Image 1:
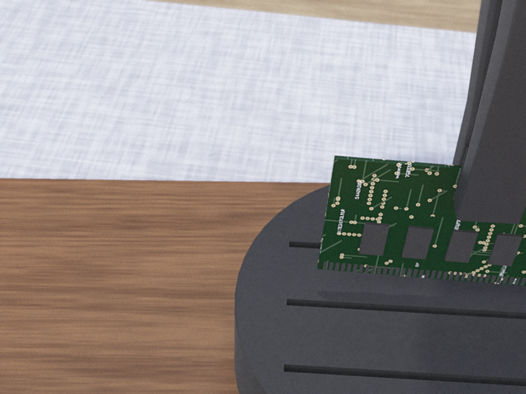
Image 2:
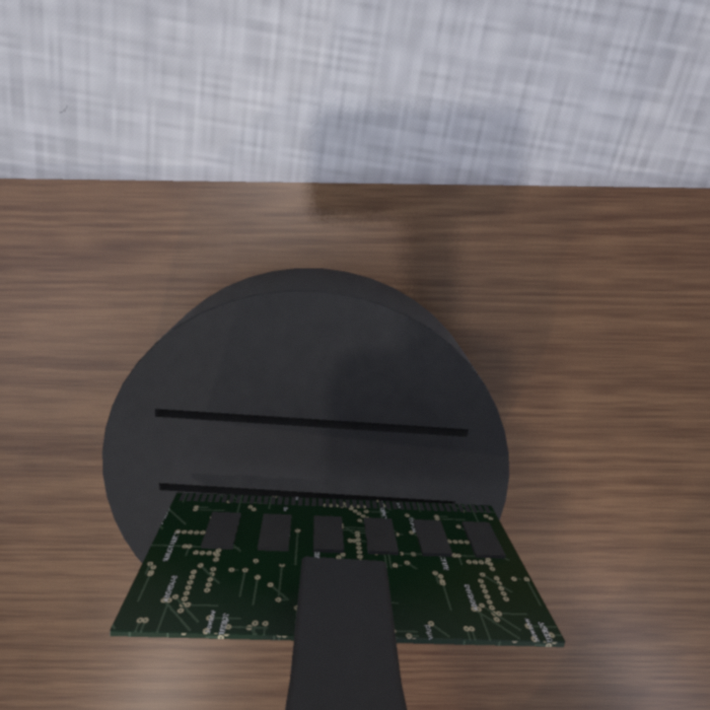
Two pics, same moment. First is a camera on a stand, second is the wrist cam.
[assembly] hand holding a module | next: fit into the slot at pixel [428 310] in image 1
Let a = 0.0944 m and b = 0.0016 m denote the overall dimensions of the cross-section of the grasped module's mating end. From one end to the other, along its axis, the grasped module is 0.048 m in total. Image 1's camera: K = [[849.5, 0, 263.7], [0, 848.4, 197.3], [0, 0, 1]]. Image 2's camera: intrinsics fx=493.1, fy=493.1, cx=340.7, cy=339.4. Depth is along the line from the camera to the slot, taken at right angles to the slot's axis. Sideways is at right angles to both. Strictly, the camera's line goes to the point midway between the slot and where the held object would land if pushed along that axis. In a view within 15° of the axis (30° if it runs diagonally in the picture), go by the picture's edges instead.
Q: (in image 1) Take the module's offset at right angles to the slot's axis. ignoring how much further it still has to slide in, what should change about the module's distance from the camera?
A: make it closer

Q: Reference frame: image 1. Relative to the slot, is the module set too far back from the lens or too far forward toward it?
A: Too far back from the lens, 8.5 mm.

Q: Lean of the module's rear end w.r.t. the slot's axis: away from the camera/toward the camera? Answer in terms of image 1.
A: away

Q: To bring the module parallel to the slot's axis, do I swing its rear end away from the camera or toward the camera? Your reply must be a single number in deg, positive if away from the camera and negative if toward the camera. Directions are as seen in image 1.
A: -3
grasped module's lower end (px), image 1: [458, 279]
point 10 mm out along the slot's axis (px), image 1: [433, 291]
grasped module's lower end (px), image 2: [336, 500]
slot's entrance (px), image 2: [308, 495]
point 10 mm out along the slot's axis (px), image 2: [306, 516]
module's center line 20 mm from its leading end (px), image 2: [338, 546]
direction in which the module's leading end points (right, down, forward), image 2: [-0.04, -0.28, 0.96]
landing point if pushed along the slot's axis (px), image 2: [336, 481]
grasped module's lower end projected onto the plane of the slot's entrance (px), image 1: [452, 297]
